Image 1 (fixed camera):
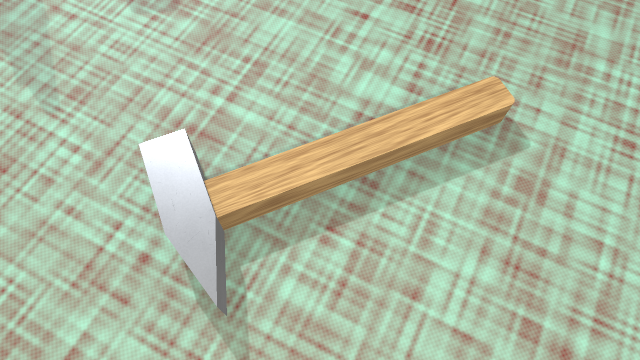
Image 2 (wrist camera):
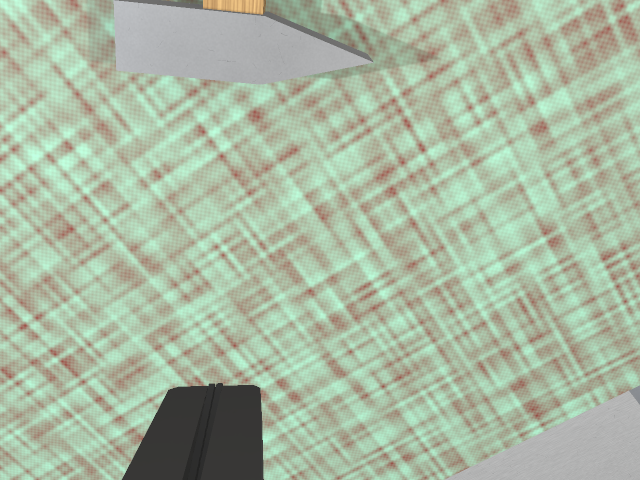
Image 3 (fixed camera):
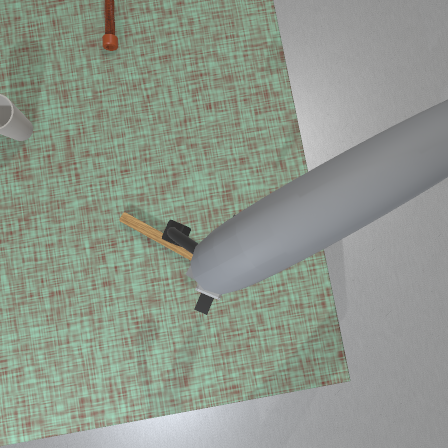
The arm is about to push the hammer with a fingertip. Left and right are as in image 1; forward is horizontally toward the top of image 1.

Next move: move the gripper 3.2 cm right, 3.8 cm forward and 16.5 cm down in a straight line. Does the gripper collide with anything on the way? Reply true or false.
true
